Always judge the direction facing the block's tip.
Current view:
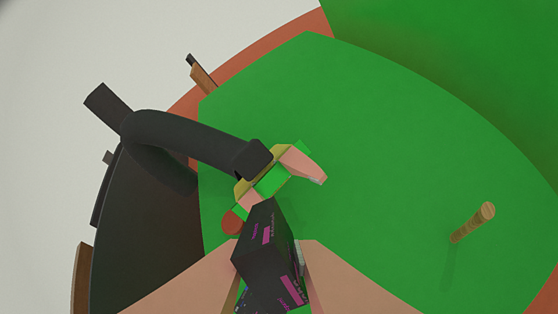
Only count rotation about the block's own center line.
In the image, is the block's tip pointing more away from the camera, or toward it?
away
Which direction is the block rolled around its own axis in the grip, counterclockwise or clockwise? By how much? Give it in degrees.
clockwise, 26°
